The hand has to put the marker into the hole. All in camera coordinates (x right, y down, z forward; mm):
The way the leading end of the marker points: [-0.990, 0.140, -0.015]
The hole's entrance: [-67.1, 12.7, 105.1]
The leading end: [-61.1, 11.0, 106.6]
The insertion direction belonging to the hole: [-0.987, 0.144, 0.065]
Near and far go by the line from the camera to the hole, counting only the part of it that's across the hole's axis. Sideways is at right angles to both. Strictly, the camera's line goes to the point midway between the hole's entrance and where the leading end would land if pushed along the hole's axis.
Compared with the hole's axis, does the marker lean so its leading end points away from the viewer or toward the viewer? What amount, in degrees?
toward, 5°

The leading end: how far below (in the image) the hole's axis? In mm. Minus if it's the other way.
-1

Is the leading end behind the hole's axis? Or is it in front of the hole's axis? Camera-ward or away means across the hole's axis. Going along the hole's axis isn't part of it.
behind
